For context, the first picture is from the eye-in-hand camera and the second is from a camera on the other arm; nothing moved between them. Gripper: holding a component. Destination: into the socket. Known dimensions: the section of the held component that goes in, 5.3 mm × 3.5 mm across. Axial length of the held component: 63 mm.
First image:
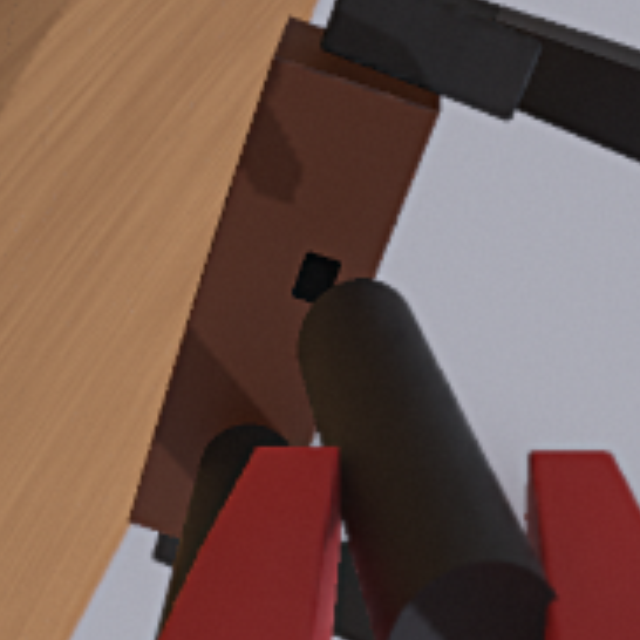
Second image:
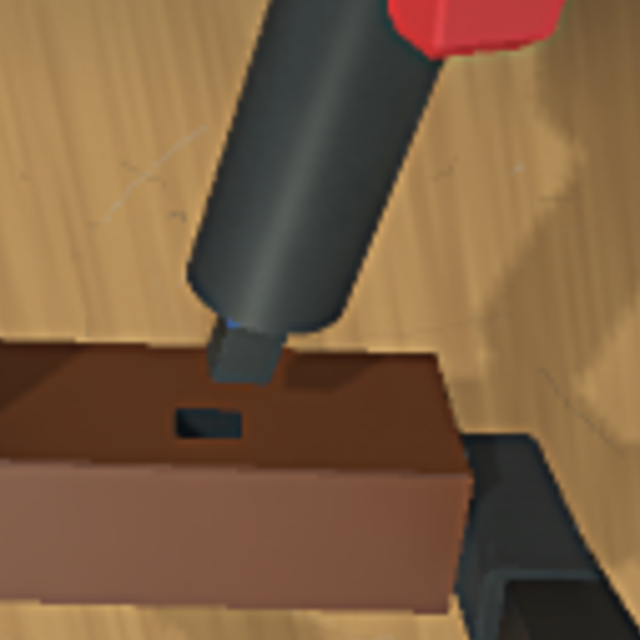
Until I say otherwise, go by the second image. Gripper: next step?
Swing the component's tail end 11° left and 8° farther from the camera, pivoting on its tip. Roll it 8° clockwise, as seen from its tail end. Shift the component 2.1 mm left and 3.0 mm farther from the camera. Then guide it straight in.
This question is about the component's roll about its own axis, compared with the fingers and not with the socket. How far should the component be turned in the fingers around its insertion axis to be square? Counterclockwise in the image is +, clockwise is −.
11°
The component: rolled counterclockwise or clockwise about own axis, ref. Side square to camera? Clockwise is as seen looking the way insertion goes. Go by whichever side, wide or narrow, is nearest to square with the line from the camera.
counterclockwise
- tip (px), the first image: (343, 308)
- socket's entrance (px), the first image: (316, 279)
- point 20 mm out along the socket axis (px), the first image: (299, 369)
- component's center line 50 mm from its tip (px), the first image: (437, 551)
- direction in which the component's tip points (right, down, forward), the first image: [-0.21, -0.45, 0.87]
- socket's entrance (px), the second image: (207, 423)
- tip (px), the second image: (237, 369)
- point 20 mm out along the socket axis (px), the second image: (222, 231)
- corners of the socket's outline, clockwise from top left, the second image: (174, 407), (240, 410), (242, 439), (174, 437)
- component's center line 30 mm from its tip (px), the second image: (338, 82)
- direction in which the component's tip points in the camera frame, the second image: [-0.23, 0.80, 0.56]
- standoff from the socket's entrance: 8.4 mm
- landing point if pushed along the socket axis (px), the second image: (230, 447)
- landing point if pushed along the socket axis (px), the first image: (348, 274)
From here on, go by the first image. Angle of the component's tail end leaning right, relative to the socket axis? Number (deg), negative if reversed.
+10
